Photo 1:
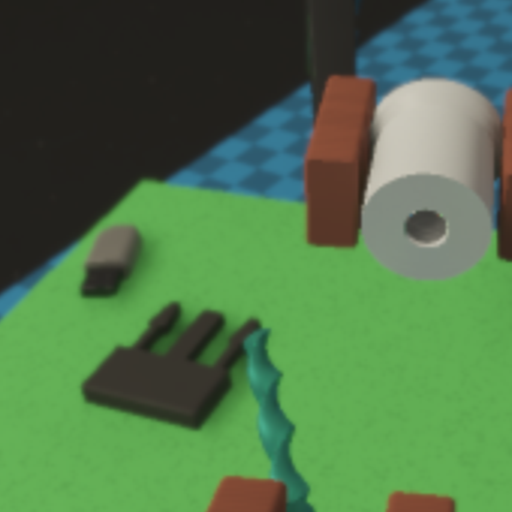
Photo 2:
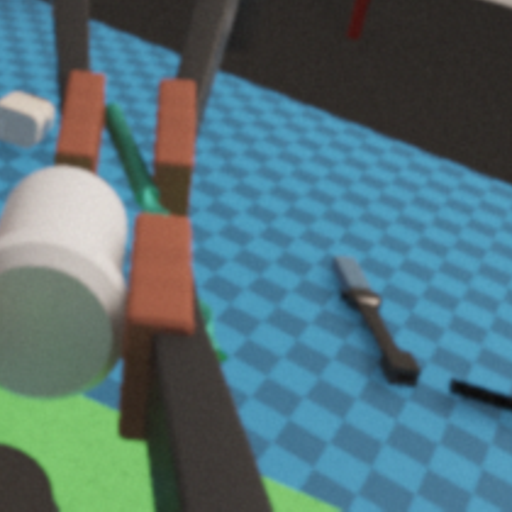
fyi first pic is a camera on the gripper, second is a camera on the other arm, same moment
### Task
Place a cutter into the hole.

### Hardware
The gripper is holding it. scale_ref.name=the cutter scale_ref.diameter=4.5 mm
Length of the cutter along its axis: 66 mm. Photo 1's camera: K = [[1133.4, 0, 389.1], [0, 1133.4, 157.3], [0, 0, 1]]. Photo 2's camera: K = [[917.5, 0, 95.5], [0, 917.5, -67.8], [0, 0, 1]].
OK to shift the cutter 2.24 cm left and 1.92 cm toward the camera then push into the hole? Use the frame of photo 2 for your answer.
Not yet. Tilt the cutter's rear end 17.9° right and 9.4° away from the camera, pivoting on its leading end. Then make that move, and guide it straight in.
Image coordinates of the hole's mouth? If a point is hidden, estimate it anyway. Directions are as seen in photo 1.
[426, 228]
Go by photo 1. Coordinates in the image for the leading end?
[257, 338]
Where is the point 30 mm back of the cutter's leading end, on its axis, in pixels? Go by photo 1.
[287, 477]
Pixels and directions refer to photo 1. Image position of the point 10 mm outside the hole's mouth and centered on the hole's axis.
[420, 276]
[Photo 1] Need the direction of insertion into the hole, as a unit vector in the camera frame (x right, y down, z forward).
[0.10, -0.53, 0.84]
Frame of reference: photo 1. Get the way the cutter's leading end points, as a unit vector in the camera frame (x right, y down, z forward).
[-0.22, -0.39, 0.89]
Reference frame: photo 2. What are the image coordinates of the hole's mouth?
[64, 225]
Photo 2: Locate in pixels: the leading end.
[215, 354]
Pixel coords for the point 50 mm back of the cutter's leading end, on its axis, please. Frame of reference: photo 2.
[129, 154]
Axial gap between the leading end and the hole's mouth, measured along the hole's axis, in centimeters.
0.24 cm
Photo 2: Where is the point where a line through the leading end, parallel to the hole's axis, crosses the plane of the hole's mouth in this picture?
[216, 365]
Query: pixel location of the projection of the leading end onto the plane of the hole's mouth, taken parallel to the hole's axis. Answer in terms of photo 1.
[260, 326]
